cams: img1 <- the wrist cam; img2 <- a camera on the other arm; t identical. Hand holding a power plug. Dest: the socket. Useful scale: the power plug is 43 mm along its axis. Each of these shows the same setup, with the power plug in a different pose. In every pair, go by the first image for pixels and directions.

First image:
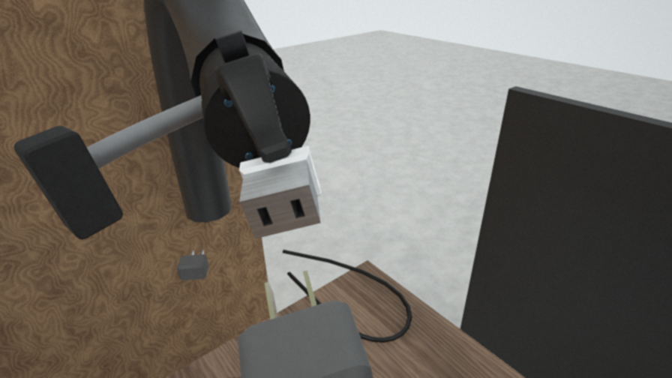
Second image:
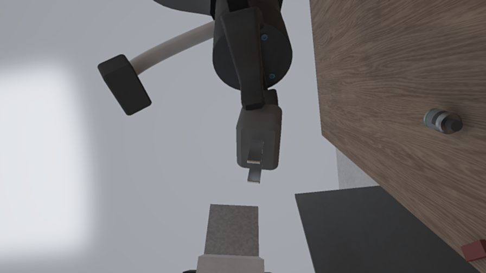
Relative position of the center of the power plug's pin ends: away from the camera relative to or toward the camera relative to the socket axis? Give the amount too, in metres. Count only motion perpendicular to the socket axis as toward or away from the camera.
away, 0.0080 m

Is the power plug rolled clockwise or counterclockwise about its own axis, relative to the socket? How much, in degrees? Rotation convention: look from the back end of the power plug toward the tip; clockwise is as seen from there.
clockwise, 3°

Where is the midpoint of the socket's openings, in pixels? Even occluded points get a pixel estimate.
(281, 212)

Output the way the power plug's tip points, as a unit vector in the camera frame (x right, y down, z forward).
[-0.26, -0.59, 0.76]

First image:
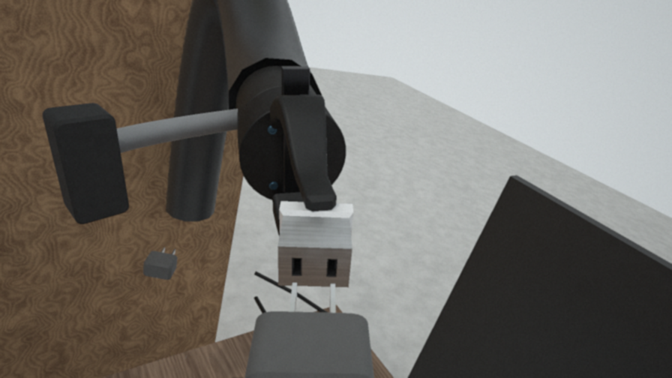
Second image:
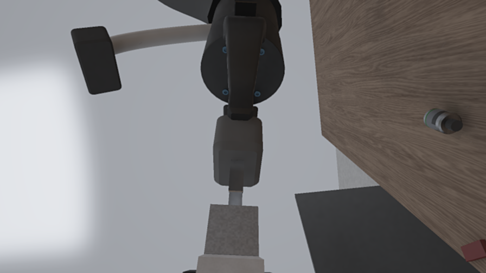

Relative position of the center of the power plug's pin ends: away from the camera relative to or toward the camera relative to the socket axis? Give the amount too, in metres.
away, 0.0002 m

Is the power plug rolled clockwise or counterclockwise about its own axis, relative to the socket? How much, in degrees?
0°

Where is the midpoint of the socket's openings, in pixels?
(314, 267)

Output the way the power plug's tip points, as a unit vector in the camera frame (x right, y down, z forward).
[-0.02, -0.50, 0.87]

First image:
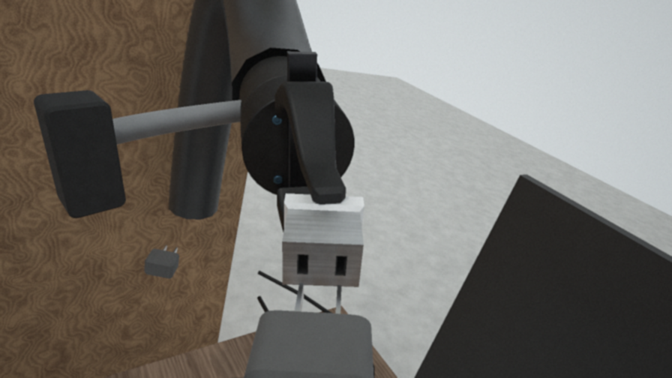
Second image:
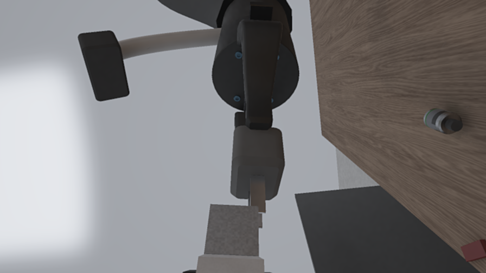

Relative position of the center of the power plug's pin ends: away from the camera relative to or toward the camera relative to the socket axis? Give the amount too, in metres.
away, 0.0094 m

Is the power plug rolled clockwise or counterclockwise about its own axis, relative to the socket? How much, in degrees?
counterclockwise, 1°

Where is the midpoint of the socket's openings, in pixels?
(321, 265)

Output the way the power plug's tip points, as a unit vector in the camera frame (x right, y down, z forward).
[0.04, -0.49, 0.87]

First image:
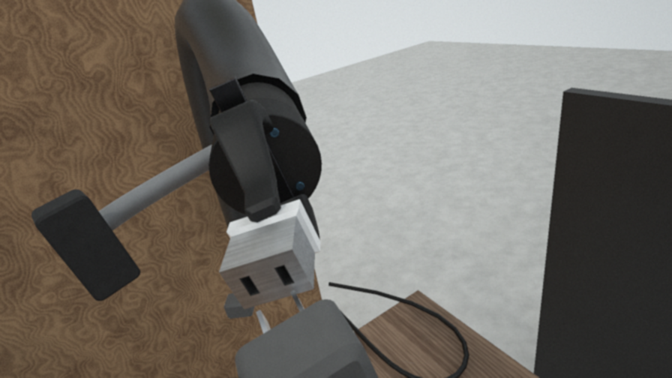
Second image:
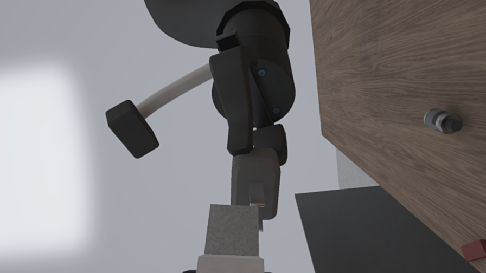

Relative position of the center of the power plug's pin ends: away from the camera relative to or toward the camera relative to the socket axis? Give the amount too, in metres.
away, 0.0080 m

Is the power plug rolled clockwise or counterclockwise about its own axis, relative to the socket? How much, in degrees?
clockwise, 1°

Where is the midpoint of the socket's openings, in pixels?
(267, 280)

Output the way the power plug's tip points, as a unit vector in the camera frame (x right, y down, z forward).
[-0.38, -0.34, 0.86]
